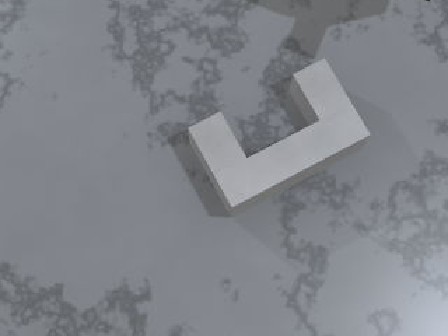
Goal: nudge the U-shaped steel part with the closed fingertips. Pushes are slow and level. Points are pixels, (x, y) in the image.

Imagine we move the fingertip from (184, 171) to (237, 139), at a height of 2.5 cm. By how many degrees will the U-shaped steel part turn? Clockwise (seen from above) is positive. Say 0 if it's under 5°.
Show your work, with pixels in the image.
In the image, it goes mostly right.
The center of mass is at (281, 145).
The push's line passes above the center of mass.
Pushing right, above the center of mass, turns it clockwise.
Answer: 11
